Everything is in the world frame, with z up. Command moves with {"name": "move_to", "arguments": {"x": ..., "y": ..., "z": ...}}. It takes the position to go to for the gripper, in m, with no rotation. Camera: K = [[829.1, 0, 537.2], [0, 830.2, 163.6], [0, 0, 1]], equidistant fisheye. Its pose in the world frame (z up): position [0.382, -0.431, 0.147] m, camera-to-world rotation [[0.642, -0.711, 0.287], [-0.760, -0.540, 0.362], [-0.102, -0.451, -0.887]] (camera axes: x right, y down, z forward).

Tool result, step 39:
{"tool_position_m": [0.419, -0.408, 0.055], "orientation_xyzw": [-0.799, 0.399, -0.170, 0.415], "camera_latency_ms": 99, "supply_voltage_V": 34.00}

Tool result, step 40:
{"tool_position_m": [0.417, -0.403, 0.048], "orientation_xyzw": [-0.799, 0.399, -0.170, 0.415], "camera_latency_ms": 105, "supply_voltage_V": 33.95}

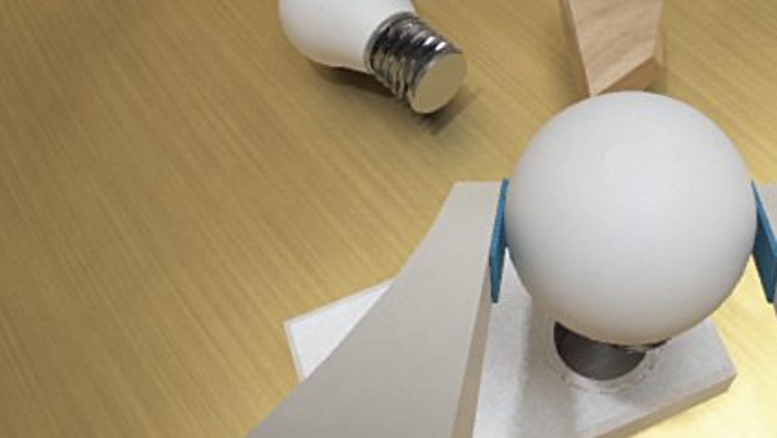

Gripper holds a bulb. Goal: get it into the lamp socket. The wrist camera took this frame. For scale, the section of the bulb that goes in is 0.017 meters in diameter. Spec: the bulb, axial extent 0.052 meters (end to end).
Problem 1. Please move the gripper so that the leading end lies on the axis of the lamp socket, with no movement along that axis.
{"name": "move_to", "arguments": {"x": 0.412, "y": -0.399, "z": 0.048}}
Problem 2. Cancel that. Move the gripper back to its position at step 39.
{"name": "move_to", "arguments": {"x": 0.419, "y": -0.408, "z": 0.055}}
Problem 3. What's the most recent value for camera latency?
105 ms
